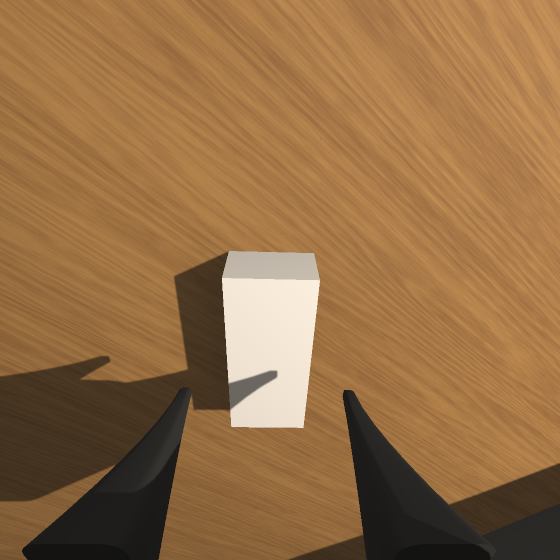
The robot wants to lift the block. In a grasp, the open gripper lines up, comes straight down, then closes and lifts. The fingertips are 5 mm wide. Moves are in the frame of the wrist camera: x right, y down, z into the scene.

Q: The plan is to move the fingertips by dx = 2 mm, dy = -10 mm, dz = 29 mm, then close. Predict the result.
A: It's held firmly, and lifts cleanly.
